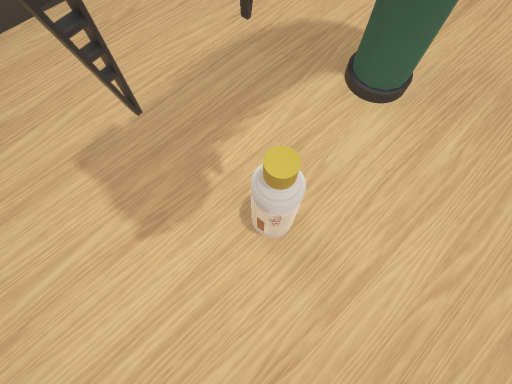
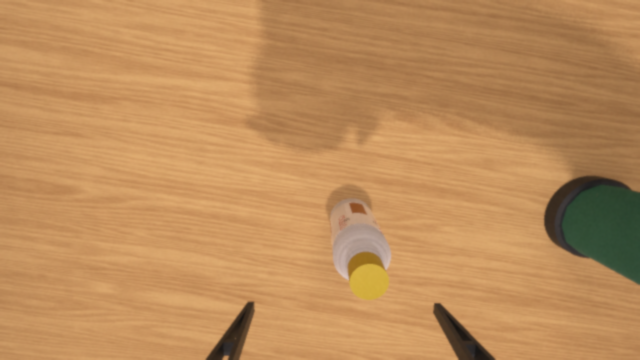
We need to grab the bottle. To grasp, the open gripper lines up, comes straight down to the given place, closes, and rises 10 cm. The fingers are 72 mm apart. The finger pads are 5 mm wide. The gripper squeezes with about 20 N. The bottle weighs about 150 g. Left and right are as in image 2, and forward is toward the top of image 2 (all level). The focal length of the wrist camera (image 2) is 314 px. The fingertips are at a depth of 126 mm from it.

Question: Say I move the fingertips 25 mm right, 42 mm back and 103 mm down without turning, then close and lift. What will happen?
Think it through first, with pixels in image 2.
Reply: Open fingertips: [319, 272] and [414, 273]
Their height above the table: 121 mm
Way in: clear.
The fingers overlap it by 14 mm from their tips.
Width at the pads: 27 mm
Once gripped, the pads press on it head-on.
Weight: about 150 g
Center of mass: [357, 239], 3 mm horizontally from the middle of where it's gripped
The pads can hold that.
Answer: It's held firmly, and lifts cleanly.

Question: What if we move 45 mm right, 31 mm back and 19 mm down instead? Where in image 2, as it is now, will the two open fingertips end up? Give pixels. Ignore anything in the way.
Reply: [358, 340] and [508, 341]

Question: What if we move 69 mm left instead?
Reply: [82, 306] and [260, 307]

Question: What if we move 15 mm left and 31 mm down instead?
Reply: [237, 269] and [381, 270]
